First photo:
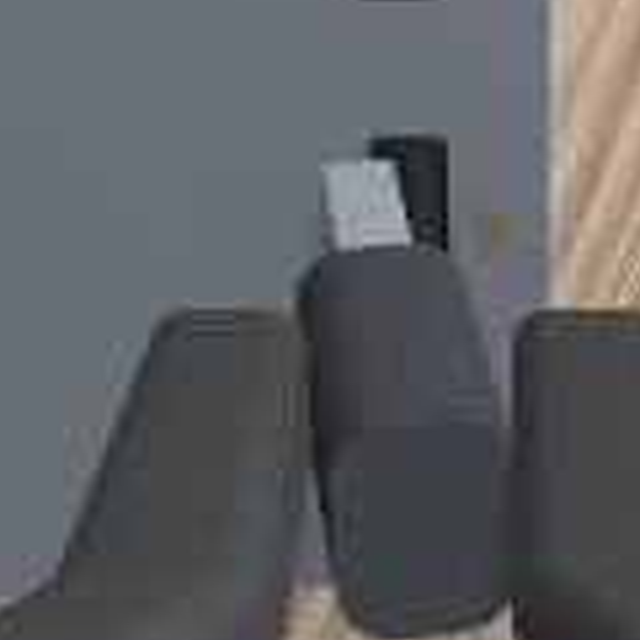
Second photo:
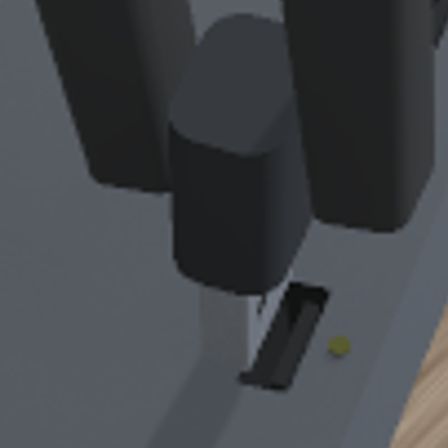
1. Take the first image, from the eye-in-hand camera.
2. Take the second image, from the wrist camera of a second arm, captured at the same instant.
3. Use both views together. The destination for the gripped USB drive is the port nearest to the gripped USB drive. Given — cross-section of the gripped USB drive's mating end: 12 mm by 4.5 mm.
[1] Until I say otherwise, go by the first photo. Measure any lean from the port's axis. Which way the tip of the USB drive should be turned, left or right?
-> It should be turned to the right.
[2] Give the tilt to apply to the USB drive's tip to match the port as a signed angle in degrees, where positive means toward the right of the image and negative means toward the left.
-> +7°
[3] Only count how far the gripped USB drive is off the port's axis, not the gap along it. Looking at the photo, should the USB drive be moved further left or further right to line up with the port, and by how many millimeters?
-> Further right, 3 mm
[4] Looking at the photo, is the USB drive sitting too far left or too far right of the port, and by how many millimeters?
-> Too far left, 3 mm
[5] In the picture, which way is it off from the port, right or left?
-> left
